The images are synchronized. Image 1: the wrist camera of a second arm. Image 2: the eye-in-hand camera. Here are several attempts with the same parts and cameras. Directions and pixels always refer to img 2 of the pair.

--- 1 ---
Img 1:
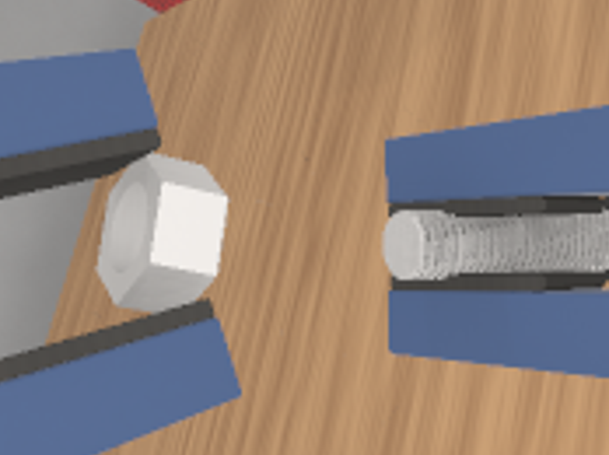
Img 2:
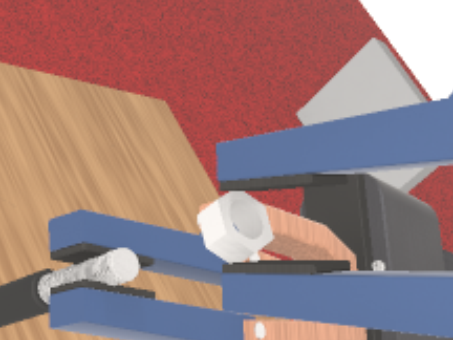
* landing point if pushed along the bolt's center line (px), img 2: (142, 262)

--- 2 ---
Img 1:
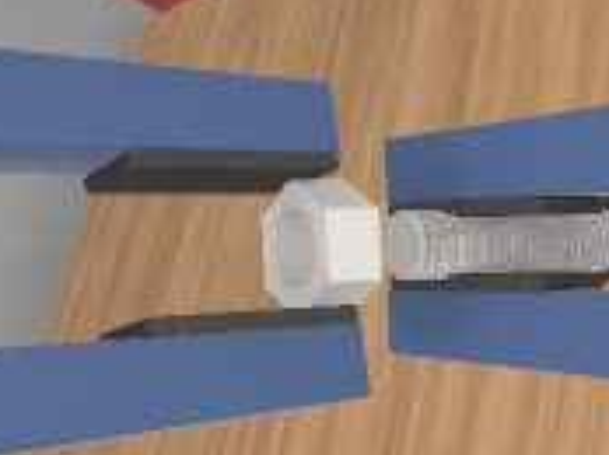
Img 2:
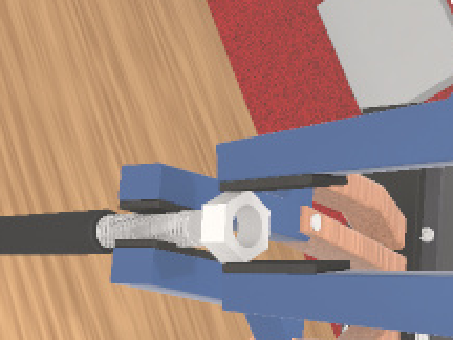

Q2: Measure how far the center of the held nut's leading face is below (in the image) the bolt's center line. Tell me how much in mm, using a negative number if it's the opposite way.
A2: 0.0

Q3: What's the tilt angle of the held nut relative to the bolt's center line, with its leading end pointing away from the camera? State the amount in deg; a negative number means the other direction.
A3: 0
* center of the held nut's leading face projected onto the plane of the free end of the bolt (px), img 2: (199, 228)

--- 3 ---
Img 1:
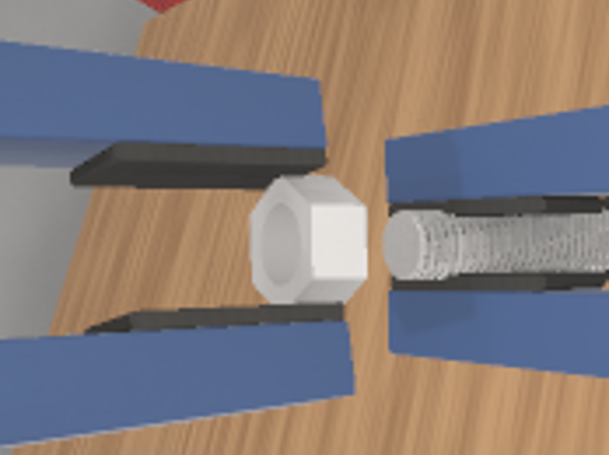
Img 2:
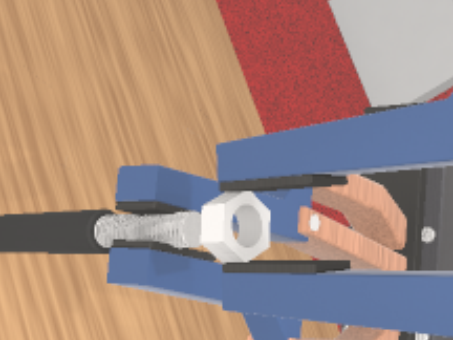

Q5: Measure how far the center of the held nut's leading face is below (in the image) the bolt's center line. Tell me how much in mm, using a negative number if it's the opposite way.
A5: -0.2

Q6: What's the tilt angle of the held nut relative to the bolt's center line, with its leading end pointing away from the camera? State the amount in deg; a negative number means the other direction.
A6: +1
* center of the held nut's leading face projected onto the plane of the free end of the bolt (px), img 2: (195, 228)

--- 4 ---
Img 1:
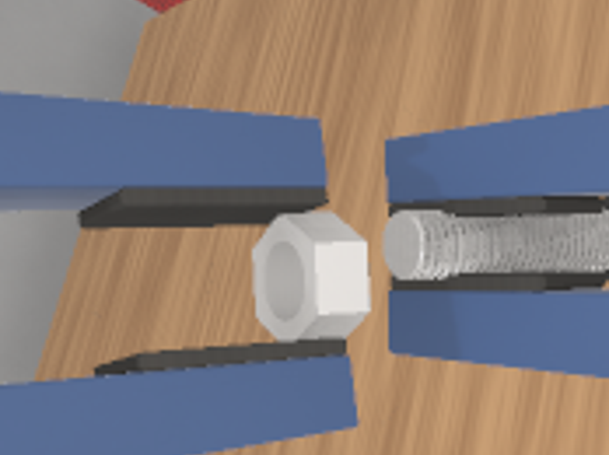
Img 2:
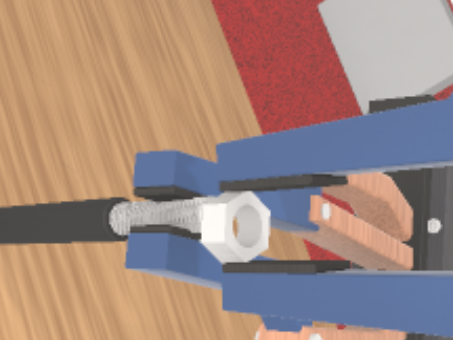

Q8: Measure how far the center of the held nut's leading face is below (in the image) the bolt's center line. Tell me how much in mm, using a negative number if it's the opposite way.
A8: +2.8

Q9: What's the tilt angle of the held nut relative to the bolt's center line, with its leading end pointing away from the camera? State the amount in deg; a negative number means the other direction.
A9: 0
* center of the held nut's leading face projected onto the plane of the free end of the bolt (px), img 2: (201, 228)
